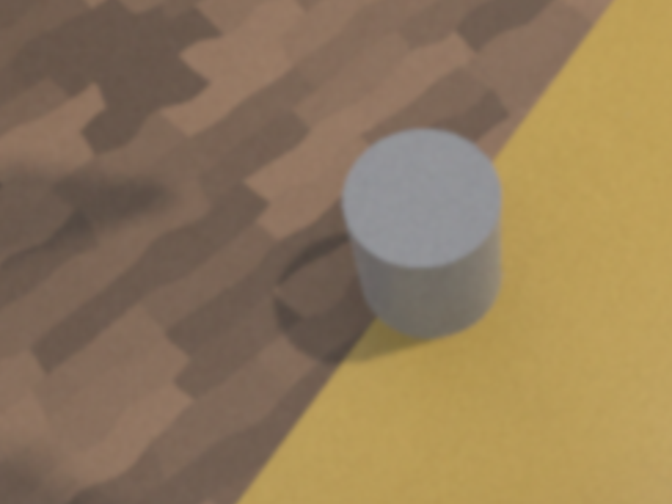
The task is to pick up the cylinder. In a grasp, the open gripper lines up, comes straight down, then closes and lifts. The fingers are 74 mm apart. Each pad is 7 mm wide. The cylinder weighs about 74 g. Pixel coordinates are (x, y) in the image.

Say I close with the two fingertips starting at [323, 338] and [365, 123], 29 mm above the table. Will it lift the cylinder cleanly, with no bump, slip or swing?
No
